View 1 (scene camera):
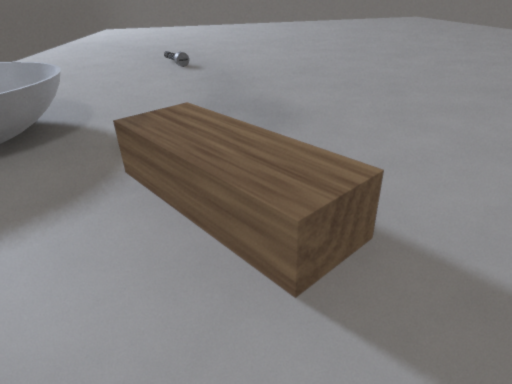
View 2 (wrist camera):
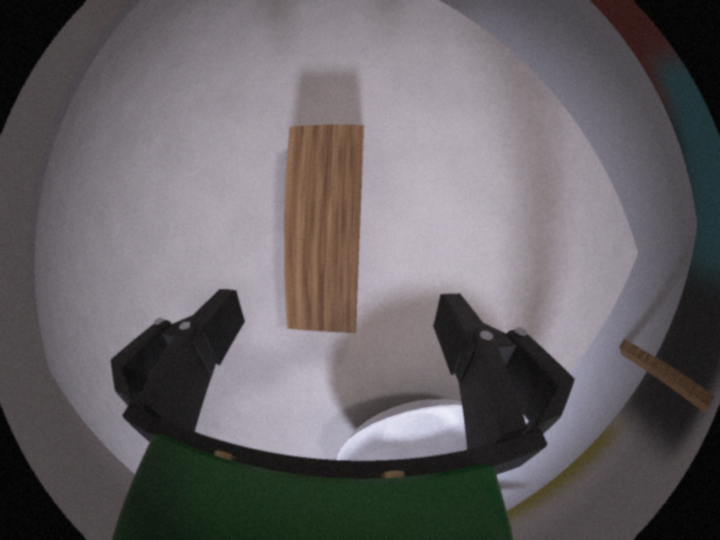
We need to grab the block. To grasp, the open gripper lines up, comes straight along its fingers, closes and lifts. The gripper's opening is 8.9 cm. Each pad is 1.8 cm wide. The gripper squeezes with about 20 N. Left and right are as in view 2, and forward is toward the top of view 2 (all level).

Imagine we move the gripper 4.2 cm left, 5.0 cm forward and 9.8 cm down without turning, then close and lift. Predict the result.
A finger hits the block on the way in.

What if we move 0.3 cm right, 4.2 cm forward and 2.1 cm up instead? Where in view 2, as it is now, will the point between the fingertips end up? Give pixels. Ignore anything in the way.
(336, 207)

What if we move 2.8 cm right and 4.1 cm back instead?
(395, 384)

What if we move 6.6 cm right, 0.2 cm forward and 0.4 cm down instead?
(475, 300)

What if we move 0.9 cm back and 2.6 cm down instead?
(340, 309)

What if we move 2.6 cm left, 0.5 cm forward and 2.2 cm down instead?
(290, 285)

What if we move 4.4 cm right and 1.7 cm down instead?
(424, 297)

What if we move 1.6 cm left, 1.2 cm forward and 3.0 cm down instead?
(310, 269)

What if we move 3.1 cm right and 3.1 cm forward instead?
(408, 238)
